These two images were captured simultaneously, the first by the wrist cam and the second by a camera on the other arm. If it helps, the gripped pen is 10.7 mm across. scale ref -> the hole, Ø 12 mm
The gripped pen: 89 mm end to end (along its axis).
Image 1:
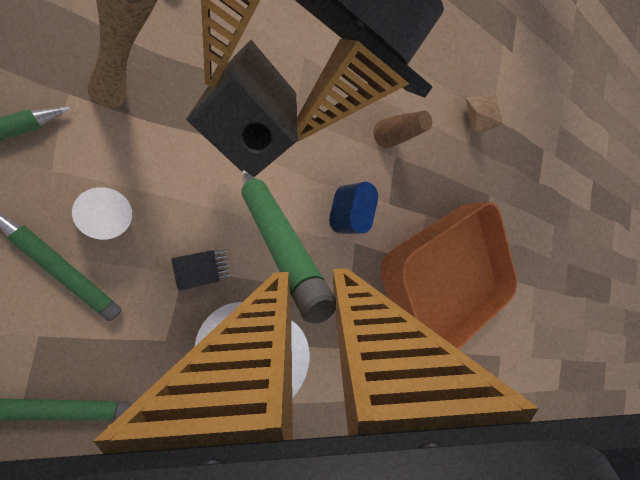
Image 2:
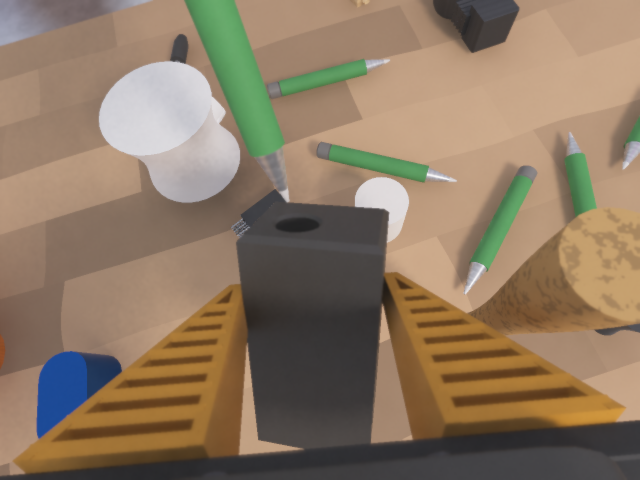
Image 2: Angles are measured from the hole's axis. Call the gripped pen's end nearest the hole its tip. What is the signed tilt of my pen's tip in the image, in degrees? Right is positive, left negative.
16.4°
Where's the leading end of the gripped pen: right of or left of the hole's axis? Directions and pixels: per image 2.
Left
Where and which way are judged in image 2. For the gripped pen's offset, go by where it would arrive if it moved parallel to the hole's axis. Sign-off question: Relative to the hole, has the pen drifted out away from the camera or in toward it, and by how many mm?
Out away from the camera, 16.7 mm
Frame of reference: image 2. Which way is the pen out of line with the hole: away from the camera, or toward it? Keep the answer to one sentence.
It is out of line away from the camera.
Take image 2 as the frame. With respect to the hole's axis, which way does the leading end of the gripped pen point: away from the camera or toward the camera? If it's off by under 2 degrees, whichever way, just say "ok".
Away
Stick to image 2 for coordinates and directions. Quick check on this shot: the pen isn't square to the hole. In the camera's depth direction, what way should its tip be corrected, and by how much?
Toward the camera, 10.5°
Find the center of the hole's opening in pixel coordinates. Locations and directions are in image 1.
[256, 137]
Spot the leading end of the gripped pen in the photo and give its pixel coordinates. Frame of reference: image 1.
[243, 171]
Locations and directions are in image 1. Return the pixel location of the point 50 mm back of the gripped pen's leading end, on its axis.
[277, 233]
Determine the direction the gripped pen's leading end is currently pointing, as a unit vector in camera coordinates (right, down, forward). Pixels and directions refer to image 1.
[-0.39, -0.56, 0.73]
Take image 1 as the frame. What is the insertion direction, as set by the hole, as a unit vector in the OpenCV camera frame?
[-0.06, -0.60, 0.80]
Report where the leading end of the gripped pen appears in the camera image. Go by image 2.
[287, 201]
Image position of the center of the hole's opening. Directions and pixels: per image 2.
[297, 222]
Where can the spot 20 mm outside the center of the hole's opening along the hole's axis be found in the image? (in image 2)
[294, 147]
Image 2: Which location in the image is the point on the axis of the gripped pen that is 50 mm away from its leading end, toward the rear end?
[218, 24]
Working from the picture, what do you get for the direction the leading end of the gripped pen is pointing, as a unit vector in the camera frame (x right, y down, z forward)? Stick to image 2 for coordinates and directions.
[0.27, 0.77, 0.58]
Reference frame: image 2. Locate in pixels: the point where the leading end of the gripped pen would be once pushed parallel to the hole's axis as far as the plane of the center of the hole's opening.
[287, 202]
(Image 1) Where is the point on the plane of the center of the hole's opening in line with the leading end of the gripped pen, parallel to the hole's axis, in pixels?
[243, 171]
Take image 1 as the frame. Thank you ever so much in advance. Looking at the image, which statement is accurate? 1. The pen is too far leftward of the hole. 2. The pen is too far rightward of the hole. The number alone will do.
1
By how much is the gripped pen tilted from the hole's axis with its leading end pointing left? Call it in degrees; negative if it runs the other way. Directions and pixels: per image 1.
18.6
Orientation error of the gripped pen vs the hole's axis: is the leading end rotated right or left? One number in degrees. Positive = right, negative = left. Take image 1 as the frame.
-18.6
